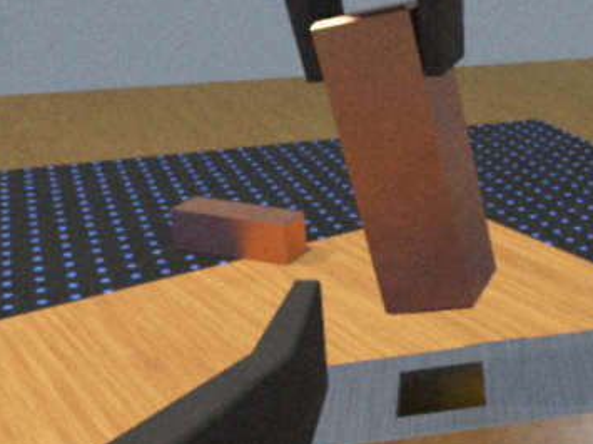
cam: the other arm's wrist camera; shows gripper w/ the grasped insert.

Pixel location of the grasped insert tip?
(443, 294)
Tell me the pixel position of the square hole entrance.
(440, 388)
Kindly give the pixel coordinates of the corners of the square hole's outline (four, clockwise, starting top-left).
(399, 372), (482, 360), (486, 405), (395, 418)
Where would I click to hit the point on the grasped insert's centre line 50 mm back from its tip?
(401, 114)
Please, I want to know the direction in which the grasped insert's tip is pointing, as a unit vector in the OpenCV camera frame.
[0.20, 0.91, 0.36]
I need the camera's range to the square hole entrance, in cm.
25.3 cm
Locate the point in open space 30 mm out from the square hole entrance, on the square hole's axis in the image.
(424, 295)
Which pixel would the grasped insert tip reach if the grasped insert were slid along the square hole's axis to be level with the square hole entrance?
(459, 388)
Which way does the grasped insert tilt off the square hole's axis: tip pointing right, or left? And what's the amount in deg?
right, 3 deg
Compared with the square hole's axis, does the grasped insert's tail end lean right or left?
left
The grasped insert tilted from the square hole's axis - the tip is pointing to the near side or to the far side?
near side
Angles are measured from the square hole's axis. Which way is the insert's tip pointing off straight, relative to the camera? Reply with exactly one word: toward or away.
toward
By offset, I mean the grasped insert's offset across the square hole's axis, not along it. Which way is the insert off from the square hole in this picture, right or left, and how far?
Right, 5 mm
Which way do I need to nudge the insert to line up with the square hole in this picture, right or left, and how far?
Left, 5 mm
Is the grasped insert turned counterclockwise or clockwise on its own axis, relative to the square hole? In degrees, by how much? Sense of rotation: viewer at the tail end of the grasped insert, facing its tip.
clockwise, 16 deg
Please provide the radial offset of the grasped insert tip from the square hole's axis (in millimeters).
6 mm
